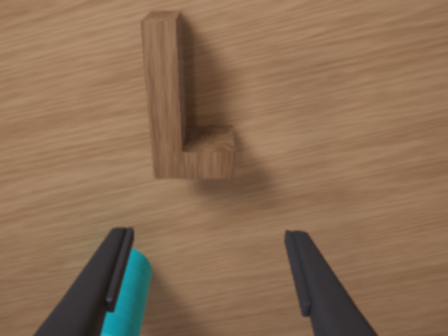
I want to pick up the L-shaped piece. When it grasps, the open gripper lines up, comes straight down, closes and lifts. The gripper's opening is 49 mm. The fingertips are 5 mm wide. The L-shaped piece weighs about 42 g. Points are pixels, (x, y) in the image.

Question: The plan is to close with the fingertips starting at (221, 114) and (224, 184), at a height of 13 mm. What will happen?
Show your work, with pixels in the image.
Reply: Way in: clear.
The fingers overlap it by 22 mm from their tips.
Width at the pads: 16 mm
Once gripped, the pads press on it head-on.
Weight: about 42 g
Center of mass: (178, 109), 37 mm horizontally from the middle of where it's gripped
The pads can hold that.
Answer: It's held firmly, and lifts cleanly.
